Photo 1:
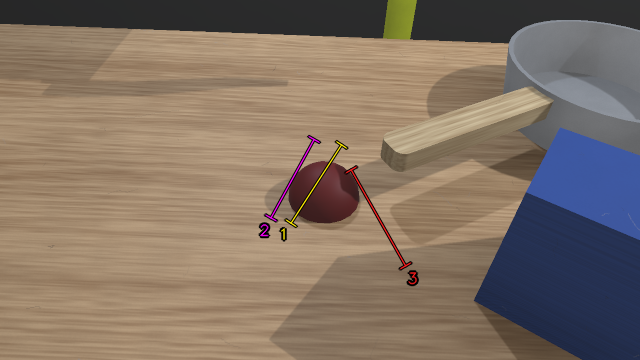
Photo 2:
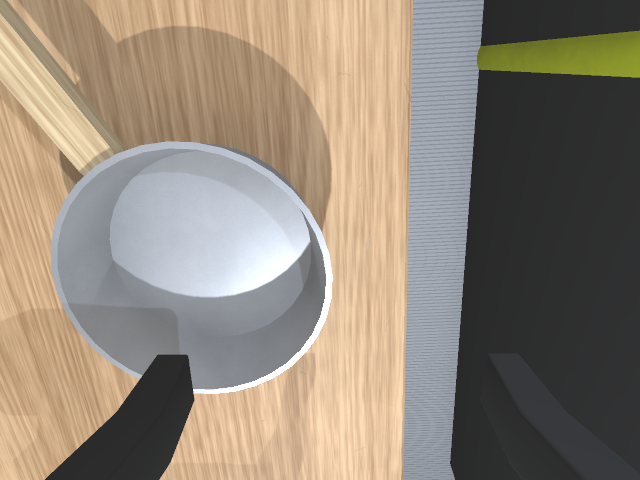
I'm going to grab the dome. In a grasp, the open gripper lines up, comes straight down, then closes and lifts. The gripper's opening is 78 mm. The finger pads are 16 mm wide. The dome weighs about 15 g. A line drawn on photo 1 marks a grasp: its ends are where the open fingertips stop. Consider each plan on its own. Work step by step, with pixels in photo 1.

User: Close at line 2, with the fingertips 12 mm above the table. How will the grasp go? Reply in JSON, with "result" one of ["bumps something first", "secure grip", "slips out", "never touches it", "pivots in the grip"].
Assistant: Open fingertips: [271, 217] and [314, 139]
Way in: clear.
The fingers overlap it by 7 mm from their tips.
They meet a corner or a slope.
That's too steep for friction to hold.
Answer: {"result": "slips out"}

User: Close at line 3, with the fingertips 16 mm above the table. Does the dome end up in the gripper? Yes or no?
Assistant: Open fingertips: [351, 169] and [405, 265]
Way in: a finger hits the dome at [340, 167].
Answer: No
